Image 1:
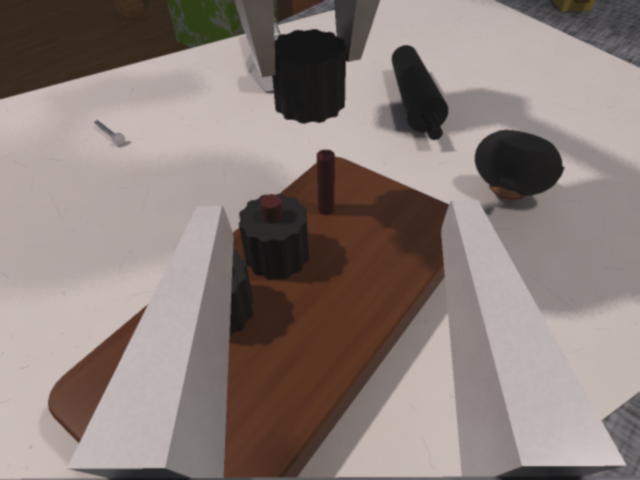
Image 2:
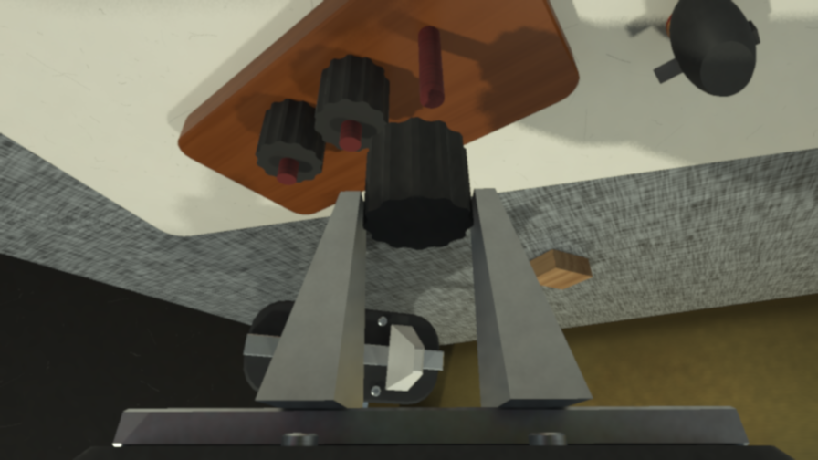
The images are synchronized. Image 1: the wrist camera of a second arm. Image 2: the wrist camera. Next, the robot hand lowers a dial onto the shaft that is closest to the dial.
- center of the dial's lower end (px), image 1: (309, 103)
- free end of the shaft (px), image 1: (325, 154)
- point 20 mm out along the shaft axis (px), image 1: (325, 111)
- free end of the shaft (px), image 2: (432, 99)
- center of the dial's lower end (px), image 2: (416, 152)
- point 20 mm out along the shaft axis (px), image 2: (434, 151)
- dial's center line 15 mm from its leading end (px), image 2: (417, 200)
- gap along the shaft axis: 22.7 mm
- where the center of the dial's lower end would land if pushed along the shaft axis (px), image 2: (415, 92)
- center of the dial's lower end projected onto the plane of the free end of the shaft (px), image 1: (311, 153)

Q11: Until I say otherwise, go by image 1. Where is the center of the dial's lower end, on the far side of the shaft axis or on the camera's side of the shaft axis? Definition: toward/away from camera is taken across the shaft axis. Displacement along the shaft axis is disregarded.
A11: far side

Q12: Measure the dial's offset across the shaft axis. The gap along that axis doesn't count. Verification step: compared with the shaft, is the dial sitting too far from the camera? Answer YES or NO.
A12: YES
